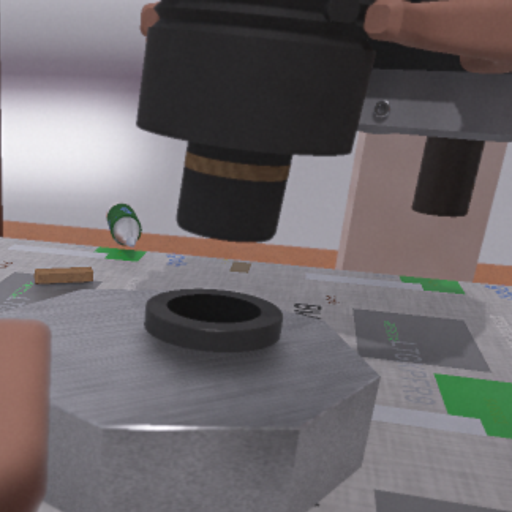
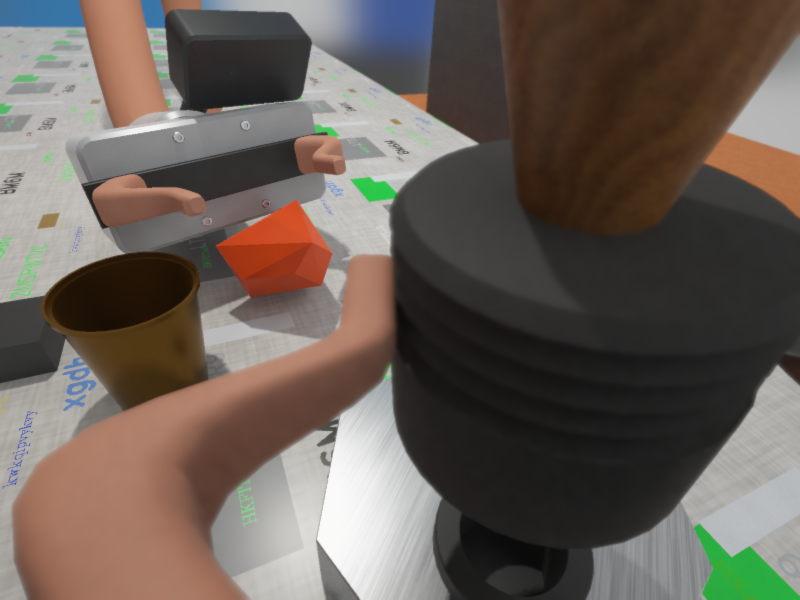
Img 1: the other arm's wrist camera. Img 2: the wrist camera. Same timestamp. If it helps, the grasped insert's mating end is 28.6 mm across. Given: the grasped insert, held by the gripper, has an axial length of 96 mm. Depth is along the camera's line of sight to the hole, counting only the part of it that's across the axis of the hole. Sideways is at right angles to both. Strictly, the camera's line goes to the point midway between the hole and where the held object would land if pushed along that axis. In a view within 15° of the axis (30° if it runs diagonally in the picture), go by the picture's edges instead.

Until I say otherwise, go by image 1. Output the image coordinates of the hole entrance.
(213, 307)

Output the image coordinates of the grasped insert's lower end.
(224, 230)

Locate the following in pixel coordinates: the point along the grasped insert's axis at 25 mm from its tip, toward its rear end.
(241, 138)

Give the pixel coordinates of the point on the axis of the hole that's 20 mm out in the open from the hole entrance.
(220, 243)

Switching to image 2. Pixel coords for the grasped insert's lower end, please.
(515, 465)

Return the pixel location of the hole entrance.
(512, 535)

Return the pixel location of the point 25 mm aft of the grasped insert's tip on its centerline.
(532, 400)

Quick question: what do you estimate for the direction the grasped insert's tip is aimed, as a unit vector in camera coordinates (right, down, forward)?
[0.02, 0.78, 0.63]

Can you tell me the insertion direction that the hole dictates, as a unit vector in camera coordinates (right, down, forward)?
[-0.05, 0.79, 0.61]

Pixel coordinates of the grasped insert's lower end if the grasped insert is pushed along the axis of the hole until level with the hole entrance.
(496, 516)

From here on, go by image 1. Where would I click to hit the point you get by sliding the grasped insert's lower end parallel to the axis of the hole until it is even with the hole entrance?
(215, 314)

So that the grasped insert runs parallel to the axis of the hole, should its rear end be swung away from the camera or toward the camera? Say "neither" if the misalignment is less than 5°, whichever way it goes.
neither

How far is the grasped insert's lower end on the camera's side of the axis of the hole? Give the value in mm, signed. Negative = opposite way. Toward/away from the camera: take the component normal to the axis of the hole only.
6.1

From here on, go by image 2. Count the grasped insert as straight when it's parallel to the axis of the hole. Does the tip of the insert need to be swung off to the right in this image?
No.

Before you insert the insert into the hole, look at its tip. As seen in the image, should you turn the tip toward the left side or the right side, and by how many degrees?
The left side, 3 degrees

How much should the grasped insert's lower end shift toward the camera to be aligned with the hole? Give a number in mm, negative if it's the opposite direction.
2.3
